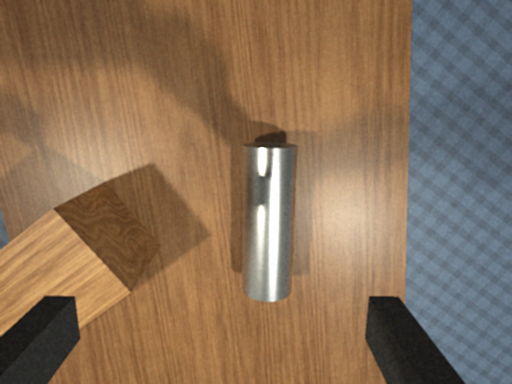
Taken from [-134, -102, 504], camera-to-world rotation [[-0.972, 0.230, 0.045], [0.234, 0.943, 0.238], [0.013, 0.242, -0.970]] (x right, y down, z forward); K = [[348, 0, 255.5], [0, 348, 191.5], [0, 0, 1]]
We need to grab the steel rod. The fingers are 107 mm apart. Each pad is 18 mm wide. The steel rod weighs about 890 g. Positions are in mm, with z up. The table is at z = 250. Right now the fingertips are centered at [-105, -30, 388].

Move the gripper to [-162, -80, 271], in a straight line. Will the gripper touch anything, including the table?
No.

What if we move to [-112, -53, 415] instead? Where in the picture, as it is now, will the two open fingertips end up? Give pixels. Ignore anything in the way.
[29, 296] and [406, 297]

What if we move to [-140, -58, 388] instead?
[147, 223] and [450, 224]

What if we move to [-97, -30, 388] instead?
[60, 319] and [344, 319]

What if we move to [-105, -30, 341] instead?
[124, 260] and [336, 261]
